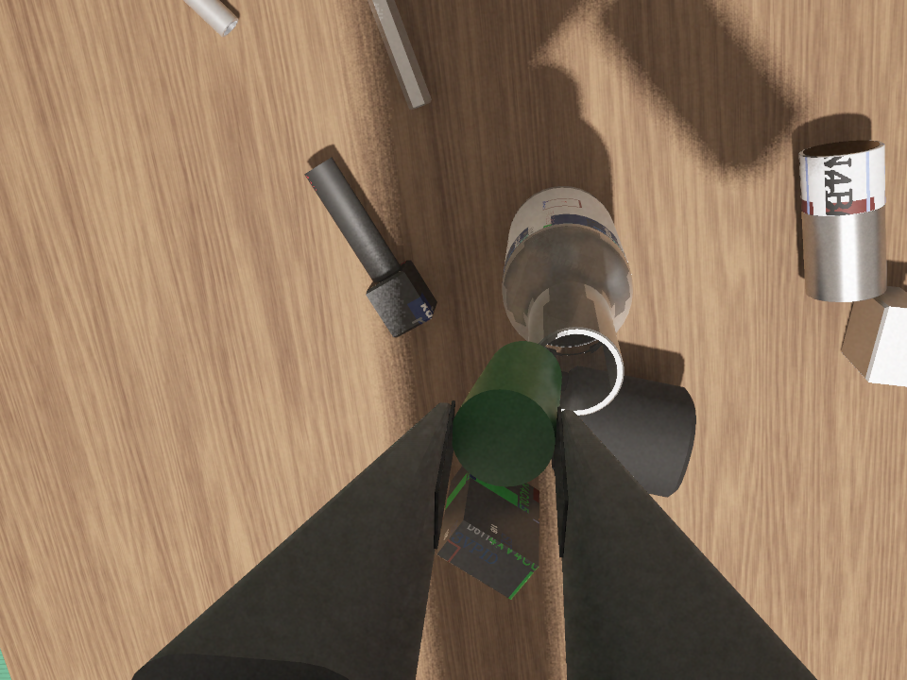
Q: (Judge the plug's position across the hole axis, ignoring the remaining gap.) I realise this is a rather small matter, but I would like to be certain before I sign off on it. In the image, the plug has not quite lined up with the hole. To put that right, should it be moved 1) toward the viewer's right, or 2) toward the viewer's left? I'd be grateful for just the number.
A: 1
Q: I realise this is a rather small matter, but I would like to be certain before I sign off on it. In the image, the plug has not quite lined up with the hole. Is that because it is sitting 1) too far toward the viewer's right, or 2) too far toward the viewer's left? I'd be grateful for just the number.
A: 2
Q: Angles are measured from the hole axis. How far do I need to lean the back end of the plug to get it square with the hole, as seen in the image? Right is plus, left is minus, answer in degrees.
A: 5°
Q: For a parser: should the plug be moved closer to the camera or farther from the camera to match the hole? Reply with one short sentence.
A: It should be moved farther from the camera.
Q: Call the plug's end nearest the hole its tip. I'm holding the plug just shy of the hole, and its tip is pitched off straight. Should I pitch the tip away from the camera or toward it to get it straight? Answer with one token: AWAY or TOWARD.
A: TOWARD
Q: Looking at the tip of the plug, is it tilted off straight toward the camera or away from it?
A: Away
